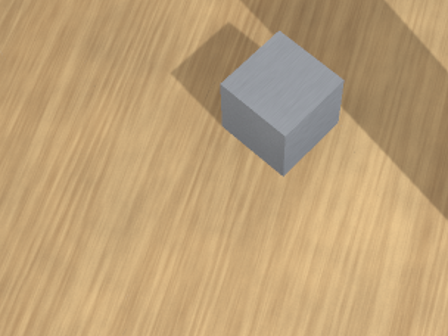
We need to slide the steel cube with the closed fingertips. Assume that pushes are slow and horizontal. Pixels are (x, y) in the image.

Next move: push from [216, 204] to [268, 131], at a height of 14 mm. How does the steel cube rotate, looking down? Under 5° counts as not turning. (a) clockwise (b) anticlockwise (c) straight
c
